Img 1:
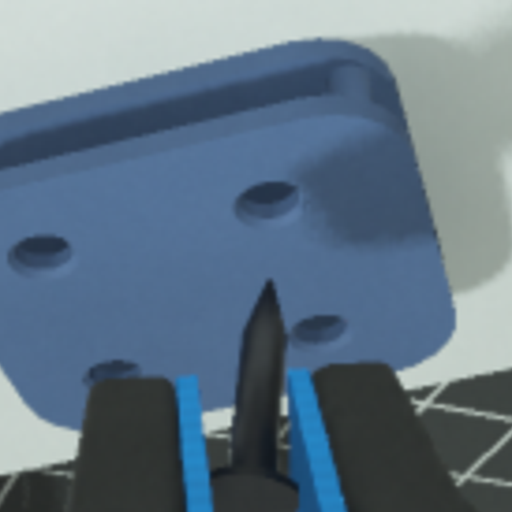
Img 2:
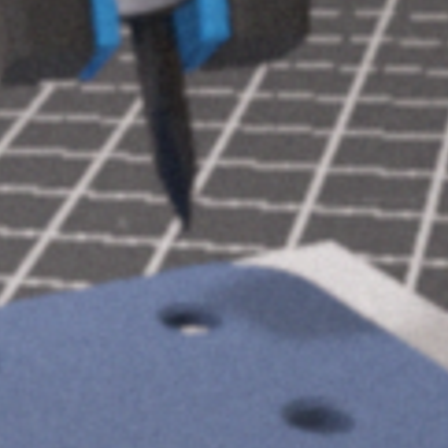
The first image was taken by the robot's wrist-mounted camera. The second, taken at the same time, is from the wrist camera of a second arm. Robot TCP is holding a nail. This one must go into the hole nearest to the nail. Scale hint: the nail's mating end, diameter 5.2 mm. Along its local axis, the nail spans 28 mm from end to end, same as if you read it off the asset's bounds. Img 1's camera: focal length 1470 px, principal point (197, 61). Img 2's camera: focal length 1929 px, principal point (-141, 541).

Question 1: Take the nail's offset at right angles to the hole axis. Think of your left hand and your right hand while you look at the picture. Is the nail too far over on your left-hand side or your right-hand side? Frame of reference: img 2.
It's too far over on the left-hand side.

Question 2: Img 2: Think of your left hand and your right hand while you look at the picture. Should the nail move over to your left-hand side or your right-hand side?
It should move over to the right-hand side.

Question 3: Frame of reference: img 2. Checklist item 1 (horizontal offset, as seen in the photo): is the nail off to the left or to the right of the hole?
Left

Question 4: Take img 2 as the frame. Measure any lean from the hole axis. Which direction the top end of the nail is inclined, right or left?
It is inclined to the left.

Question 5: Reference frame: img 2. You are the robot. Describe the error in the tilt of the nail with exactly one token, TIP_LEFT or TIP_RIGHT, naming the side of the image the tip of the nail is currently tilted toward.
TIP_RIGHT

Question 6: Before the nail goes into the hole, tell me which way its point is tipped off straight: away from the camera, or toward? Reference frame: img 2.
Away
